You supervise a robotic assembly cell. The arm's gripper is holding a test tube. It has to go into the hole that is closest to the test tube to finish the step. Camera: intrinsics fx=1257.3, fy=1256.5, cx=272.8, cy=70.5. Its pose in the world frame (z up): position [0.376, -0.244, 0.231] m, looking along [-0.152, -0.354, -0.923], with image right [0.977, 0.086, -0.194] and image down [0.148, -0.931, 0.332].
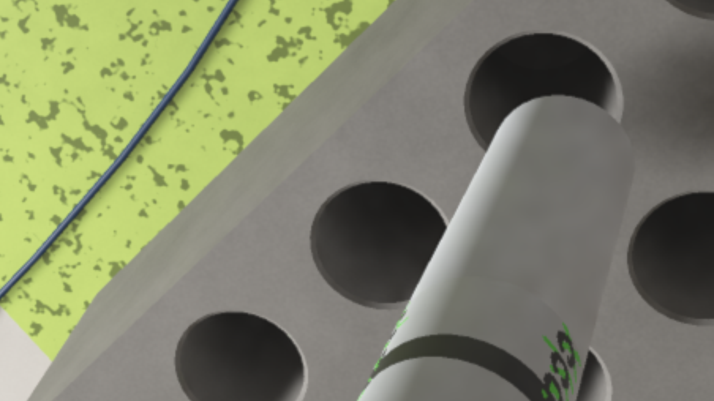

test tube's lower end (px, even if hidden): (563, 157)
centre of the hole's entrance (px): (542, 103)
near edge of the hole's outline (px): (540, 34)
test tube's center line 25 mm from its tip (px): (536, 229)
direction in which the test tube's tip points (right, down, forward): [0.36, -0.35, 0.86]
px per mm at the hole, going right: 6.0
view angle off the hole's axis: 21 deg
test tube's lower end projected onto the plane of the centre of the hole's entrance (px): (562, 128)
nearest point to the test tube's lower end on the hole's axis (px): (542, 131)
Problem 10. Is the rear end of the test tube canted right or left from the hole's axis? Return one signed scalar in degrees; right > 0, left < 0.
-10
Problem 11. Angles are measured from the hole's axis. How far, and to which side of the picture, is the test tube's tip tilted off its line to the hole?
10° to the right
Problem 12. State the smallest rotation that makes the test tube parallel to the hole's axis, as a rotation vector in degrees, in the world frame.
[-3, 10, 0]
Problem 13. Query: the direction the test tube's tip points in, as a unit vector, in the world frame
[0.17, 0.06, -0.98]
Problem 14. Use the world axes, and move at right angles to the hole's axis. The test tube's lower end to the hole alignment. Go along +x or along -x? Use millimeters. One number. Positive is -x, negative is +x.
4
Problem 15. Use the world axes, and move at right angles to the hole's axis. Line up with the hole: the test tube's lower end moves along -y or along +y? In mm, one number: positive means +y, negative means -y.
4
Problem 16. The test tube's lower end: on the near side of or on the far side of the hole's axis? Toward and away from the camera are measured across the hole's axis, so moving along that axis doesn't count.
far side
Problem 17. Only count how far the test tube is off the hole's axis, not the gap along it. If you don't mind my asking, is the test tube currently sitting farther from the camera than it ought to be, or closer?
farther
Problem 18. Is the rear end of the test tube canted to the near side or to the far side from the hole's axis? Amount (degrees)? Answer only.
1 deg to the far side
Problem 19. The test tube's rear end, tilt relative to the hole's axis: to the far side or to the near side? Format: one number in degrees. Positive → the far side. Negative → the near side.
1
